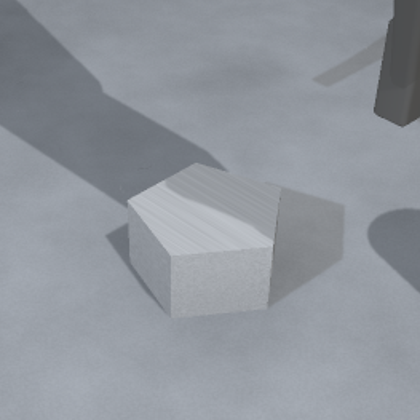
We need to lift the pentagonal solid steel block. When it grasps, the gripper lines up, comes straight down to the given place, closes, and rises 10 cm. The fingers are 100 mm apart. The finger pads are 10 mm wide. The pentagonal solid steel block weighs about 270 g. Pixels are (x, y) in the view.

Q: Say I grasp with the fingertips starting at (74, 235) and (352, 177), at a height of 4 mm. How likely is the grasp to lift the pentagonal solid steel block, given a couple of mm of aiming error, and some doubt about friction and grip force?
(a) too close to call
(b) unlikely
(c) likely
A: b
